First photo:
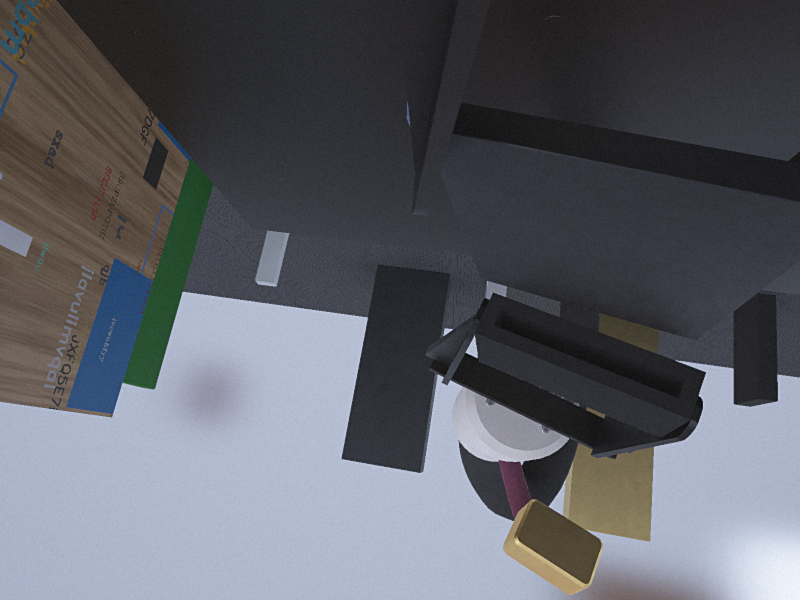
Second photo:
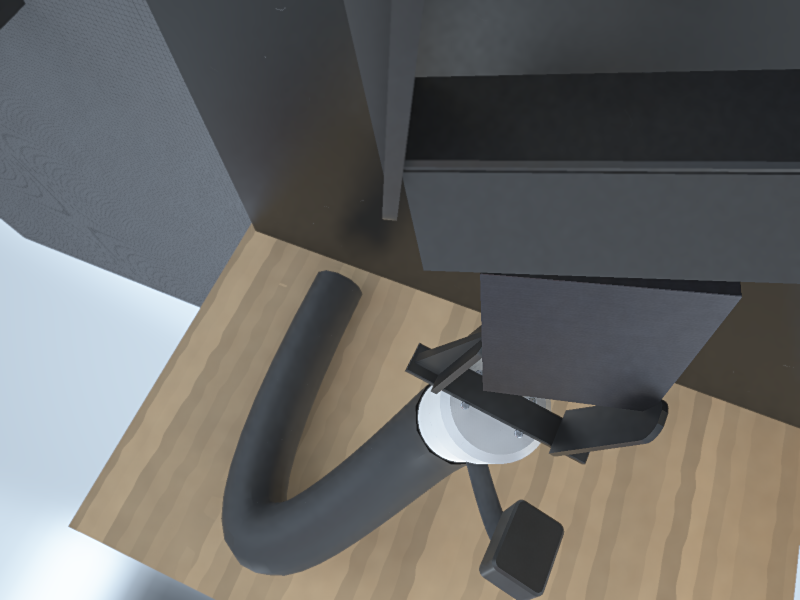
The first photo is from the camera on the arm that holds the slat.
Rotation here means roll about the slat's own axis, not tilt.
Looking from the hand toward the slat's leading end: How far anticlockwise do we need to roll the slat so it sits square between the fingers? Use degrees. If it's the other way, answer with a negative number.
15

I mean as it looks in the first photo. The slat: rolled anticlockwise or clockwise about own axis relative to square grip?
Clockwise

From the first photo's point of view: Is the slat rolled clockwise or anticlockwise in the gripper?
Clockwise

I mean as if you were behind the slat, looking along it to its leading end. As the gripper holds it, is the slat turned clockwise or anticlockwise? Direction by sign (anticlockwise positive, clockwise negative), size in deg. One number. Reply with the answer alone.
-15

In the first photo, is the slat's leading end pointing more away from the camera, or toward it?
Away
